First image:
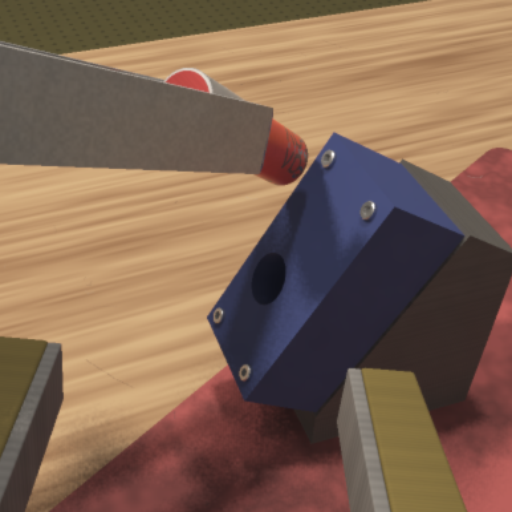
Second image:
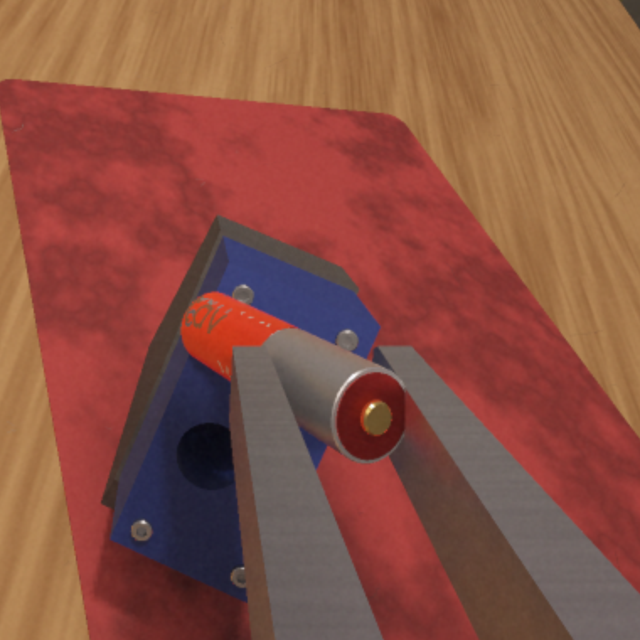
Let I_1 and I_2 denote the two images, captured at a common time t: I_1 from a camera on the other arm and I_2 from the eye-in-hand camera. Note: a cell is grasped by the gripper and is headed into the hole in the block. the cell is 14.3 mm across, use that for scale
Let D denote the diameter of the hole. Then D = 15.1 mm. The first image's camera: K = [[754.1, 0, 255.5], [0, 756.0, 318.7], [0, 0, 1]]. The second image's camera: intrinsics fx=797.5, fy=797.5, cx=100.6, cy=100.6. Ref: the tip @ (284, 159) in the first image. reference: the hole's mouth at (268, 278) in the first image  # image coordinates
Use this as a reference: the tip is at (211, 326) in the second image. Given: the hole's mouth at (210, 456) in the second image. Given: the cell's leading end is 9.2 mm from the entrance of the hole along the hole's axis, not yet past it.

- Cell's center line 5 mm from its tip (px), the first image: (275, 154)
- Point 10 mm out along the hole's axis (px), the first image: (240, 270)
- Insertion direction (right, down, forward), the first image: [0.78, 0.19, 0.60]
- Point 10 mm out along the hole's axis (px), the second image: (212, 479)
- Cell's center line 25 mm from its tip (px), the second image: (278, 364)
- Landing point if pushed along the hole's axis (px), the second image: (210, 313)
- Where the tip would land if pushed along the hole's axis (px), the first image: (309, 169)
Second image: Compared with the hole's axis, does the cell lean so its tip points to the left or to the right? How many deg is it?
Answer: Left, 26°
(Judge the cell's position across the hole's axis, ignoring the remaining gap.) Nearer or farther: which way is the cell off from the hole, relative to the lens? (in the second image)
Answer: Nearer
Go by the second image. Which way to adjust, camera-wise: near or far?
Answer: Far.
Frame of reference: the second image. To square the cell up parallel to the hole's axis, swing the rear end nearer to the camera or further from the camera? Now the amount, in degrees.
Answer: 0°
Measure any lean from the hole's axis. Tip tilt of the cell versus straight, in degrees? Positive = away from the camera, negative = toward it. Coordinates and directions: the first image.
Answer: +26°
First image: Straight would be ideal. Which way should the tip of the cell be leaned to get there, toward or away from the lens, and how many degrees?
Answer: Toward the lens, 26°
